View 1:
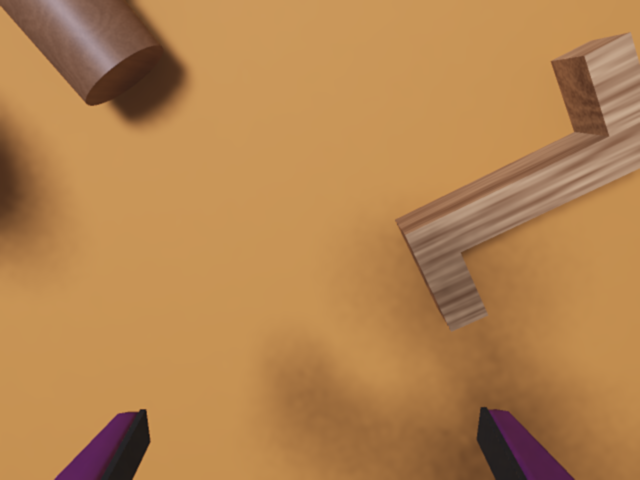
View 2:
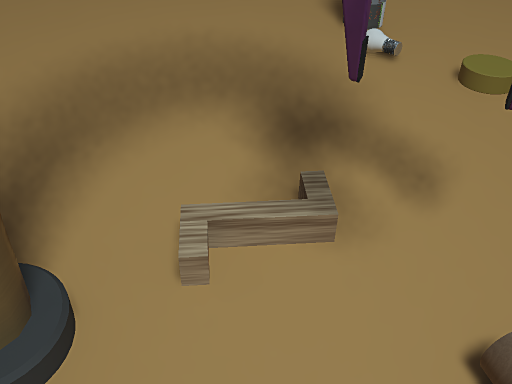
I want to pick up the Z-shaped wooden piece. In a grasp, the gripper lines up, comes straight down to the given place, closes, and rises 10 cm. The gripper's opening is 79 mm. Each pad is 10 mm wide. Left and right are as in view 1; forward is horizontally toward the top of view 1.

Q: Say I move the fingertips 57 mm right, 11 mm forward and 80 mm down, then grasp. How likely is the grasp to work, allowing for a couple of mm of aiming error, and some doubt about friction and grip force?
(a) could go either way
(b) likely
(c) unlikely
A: c
